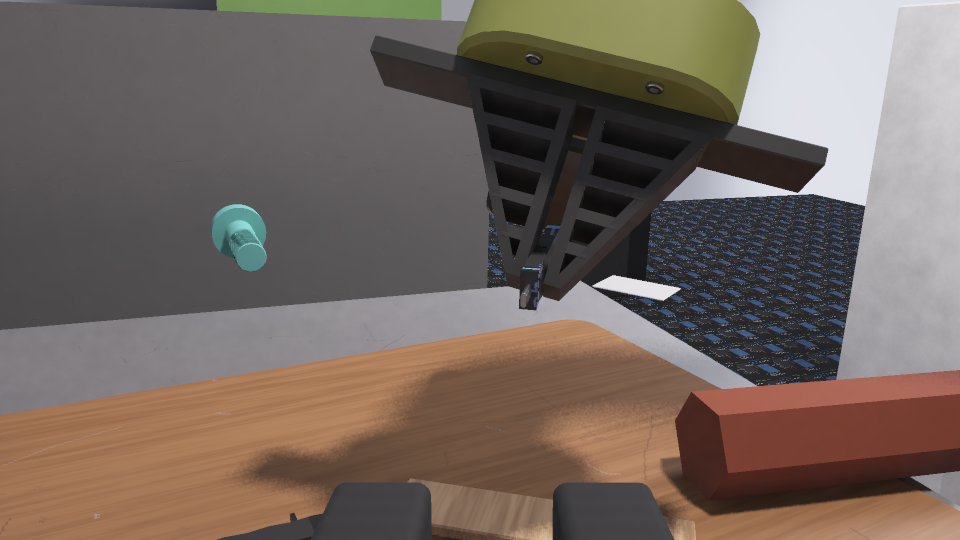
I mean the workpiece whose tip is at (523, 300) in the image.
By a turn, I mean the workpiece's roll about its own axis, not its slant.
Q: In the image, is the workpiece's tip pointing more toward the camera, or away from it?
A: Toward
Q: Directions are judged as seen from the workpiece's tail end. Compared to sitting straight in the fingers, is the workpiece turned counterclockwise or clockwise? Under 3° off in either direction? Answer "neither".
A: Clockwise
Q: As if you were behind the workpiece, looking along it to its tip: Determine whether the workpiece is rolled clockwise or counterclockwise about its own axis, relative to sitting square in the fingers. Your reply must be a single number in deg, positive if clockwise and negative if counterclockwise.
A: +12
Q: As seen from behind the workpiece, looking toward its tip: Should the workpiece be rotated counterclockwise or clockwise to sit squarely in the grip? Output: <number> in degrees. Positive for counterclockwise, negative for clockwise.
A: +12
